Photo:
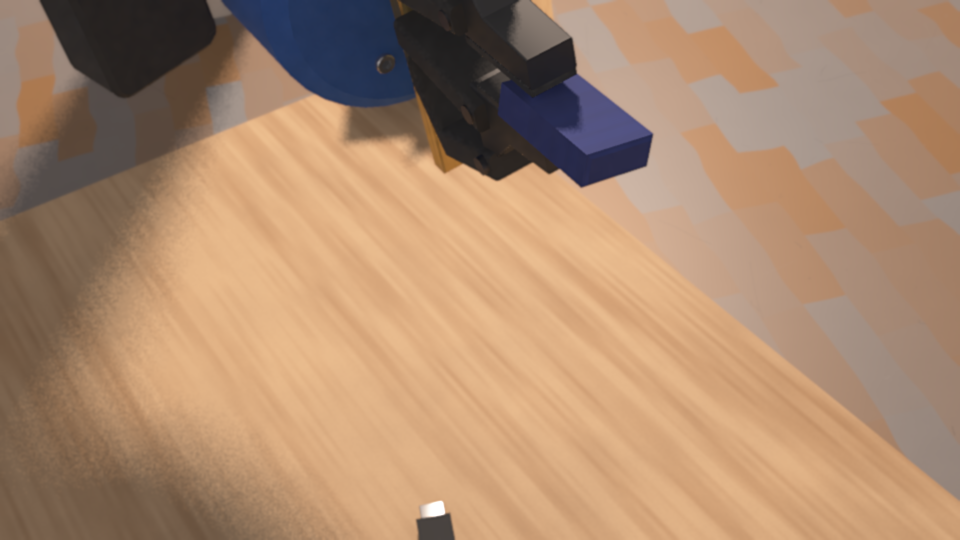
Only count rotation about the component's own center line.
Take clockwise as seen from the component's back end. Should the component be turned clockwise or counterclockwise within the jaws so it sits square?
clockwise
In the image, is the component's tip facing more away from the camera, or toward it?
toward
